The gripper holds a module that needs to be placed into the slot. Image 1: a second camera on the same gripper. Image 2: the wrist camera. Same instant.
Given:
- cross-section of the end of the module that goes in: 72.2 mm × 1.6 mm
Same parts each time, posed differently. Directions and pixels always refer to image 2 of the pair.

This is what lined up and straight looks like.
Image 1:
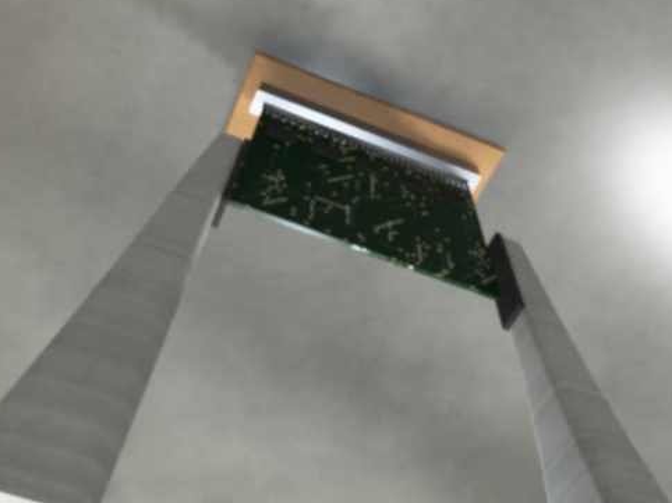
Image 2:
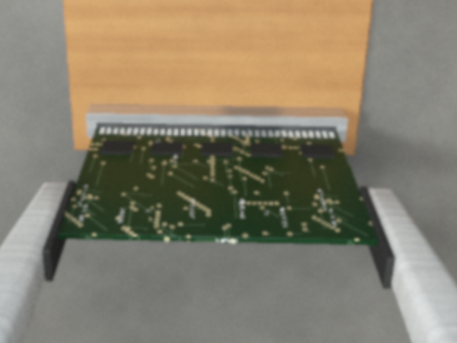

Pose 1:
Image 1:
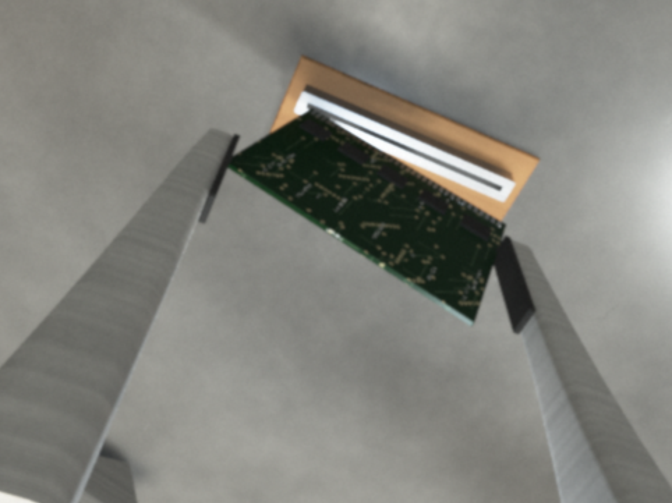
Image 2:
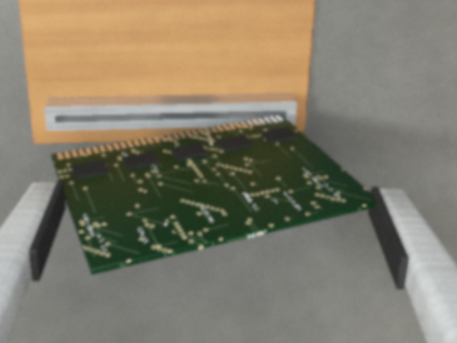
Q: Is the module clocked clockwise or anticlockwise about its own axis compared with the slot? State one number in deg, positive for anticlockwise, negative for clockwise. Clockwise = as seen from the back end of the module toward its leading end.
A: 0
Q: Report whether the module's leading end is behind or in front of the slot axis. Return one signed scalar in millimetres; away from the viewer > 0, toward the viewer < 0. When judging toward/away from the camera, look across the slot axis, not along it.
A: 0.0
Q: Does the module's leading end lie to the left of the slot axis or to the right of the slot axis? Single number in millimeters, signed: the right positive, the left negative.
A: 0.0
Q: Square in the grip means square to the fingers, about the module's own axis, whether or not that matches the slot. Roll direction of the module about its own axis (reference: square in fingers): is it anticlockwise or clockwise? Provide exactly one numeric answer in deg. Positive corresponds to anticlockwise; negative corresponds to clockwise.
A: 0
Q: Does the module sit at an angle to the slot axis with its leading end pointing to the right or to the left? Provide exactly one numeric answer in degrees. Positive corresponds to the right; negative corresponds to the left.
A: -17

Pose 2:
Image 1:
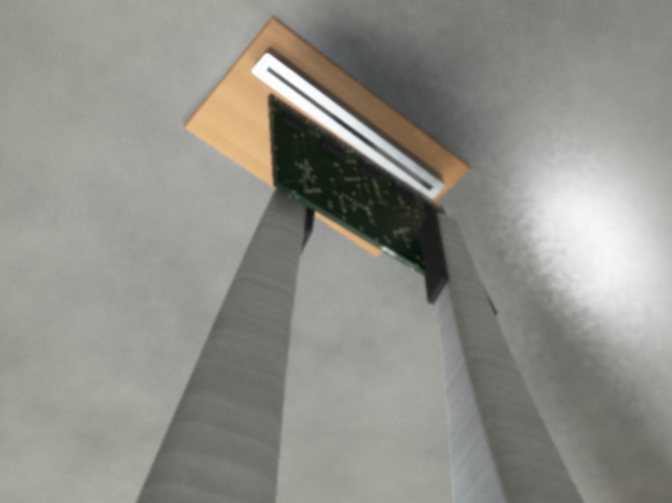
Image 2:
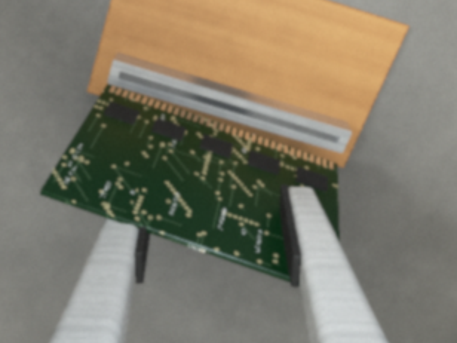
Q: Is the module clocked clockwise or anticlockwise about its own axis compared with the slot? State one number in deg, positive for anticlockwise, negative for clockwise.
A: 0
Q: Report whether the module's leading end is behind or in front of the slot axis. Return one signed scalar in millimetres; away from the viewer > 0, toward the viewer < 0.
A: -0.4
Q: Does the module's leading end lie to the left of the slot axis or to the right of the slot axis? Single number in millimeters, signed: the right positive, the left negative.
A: -2.7
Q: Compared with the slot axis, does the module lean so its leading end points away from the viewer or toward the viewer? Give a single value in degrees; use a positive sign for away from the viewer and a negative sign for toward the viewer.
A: -5
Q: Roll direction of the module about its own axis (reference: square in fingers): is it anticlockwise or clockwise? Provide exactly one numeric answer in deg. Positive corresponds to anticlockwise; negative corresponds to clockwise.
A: -16
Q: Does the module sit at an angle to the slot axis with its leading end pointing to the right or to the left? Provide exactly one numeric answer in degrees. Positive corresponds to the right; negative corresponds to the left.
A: 8

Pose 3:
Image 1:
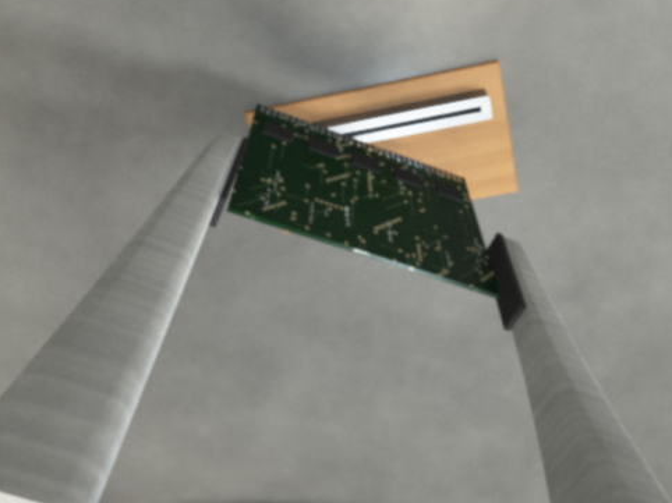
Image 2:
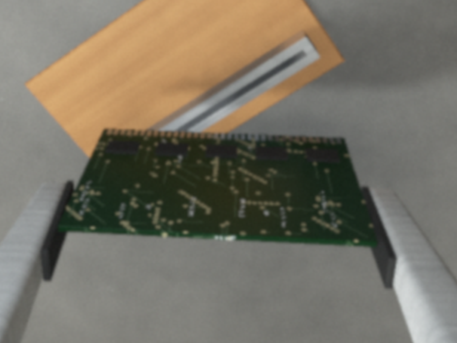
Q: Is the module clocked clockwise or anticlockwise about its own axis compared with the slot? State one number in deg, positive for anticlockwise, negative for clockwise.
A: -36
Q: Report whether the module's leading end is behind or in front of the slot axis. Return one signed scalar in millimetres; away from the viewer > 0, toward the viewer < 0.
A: 0.4
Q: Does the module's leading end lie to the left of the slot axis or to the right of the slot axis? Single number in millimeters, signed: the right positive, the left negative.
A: 4.6
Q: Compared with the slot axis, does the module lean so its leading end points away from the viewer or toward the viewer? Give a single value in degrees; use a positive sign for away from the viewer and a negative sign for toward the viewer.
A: 2
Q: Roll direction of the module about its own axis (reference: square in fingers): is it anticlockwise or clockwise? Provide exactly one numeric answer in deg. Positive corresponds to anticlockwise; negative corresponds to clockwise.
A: 0
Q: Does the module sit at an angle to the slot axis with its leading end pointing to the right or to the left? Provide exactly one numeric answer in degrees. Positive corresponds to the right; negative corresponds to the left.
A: 3

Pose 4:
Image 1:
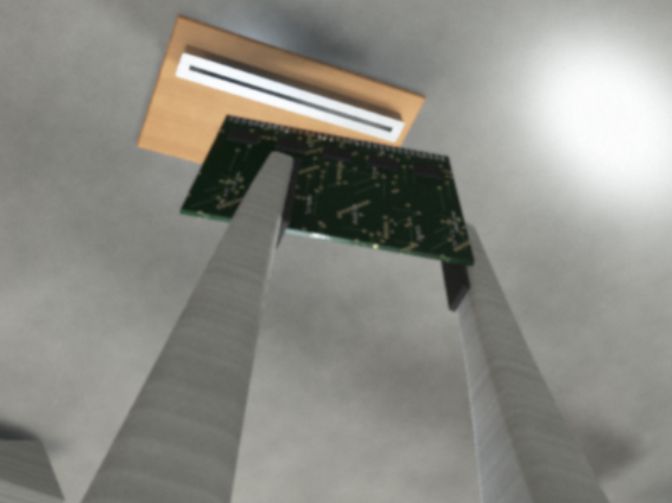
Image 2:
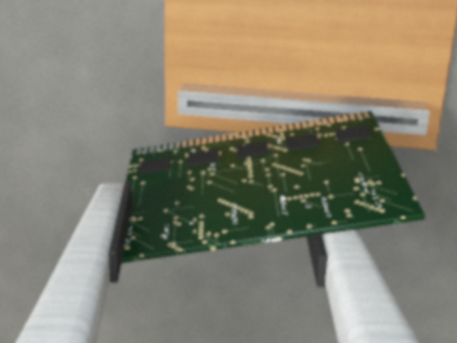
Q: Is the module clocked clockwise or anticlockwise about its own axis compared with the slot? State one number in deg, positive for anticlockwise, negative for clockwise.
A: 12
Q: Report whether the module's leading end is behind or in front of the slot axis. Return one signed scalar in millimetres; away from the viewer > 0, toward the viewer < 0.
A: 1.6
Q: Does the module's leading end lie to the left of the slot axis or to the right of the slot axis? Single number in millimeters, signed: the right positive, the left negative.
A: -13.8
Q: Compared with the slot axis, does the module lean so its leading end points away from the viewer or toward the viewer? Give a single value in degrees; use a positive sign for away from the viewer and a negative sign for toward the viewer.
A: -1
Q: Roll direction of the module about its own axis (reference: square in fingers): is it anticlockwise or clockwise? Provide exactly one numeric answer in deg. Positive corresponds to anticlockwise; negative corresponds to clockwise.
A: 12
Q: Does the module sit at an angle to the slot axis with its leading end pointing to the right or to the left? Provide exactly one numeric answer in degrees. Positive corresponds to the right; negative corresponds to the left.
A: -9

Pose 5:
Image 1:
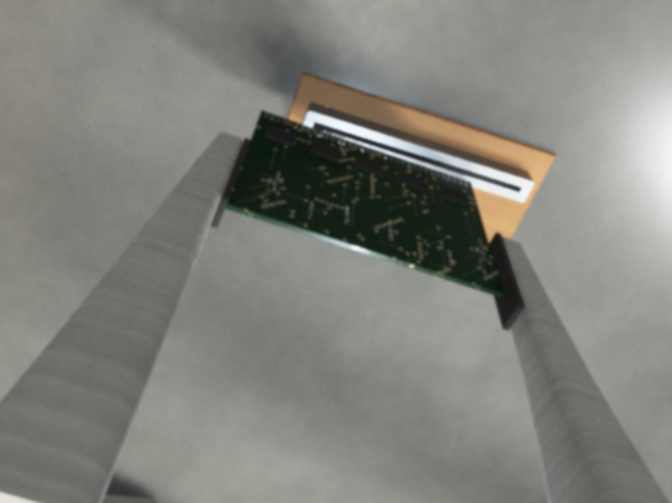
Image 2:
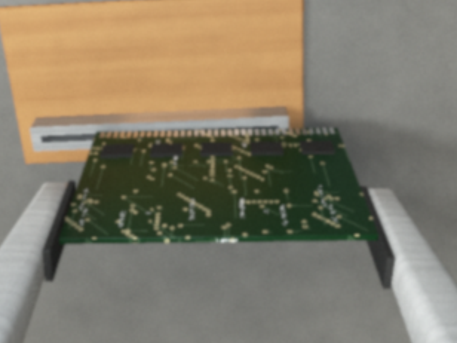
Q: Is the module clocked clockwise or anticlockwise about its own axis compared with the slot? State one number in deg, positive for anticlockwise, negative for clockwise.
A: -2
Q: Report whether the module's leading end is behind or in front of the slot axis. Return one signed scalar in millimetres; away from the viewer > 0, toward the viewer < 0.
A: -3.5
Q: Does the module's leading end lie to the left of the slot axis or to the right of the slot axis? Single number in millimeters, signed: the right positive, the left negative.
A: 17.2
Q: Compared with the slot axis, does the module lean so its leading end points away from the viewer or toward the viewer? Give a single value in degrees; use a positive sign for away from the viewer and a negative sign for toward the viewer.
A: 0
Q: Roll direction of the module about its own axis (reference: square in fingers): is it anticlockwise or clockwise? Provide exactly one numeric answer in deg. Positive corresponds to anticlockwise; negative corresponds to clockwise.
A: 2
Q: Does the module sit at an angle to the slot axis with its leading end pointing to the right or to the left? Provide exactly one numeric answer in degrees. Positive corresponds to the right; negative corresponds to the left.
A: 0
